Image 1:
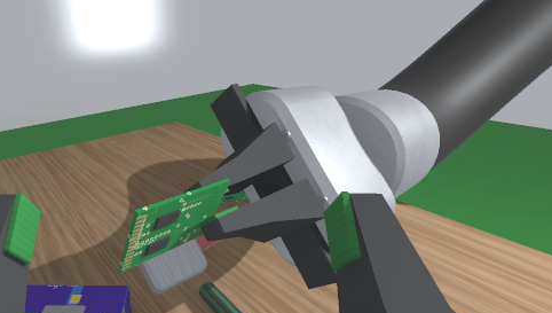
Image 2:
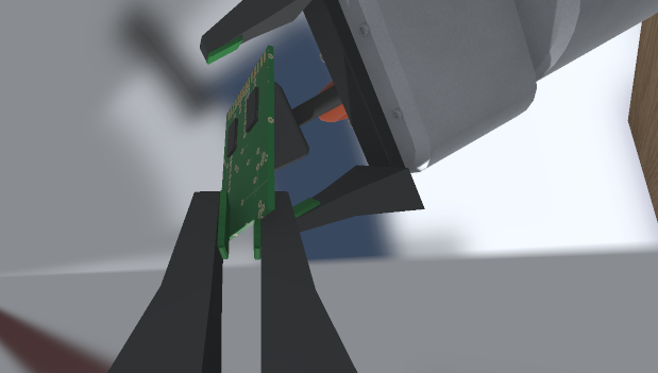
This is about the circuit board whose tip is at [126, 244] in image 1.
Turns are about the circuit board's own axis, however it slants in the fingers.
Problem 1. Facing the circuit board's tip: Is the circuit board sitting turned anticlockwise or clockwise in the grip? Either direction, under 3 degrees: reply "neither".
anticlockwise
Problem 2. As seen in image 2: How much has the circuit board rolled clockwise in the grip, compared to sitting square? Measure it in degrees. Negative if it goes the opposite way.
+26
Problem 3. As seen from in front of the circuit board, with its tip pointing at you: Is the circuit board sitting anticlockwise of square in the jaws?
yes
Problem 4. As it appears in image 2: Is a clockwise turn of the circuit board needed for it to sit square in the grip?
no
